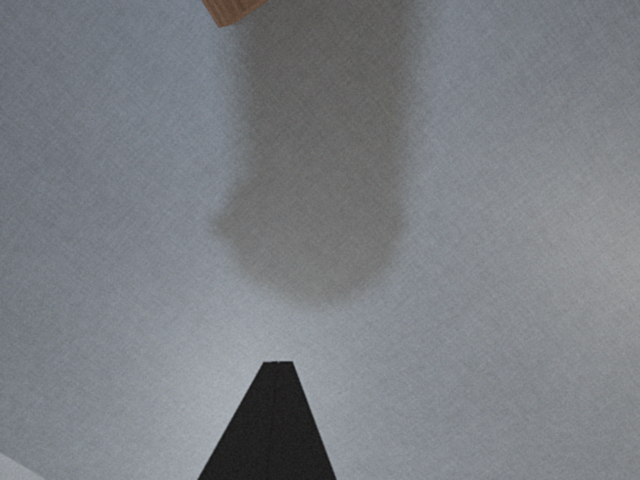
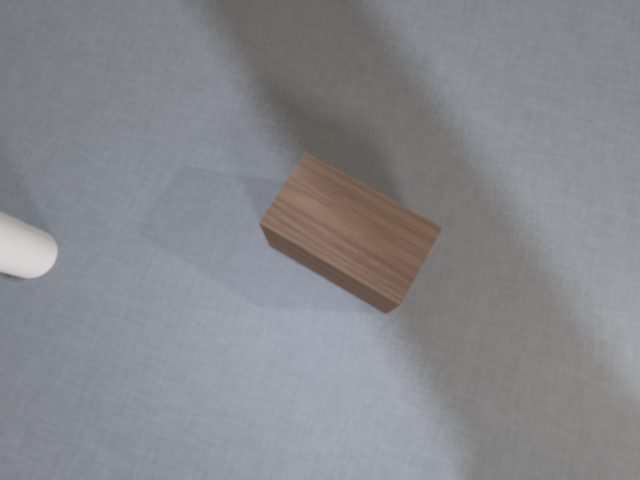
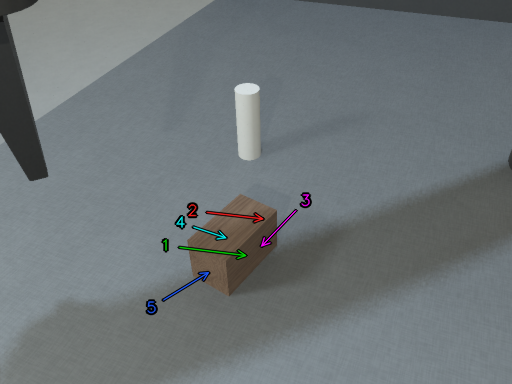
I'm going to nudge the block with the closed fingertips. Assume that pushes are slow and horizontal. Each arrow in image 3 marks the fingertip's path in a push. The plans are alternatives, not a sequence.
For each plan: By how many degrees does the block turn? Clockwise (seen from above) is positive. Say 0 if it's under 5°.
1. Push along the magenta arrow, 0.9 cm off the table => 20
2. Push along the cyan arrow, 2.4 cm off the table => 0
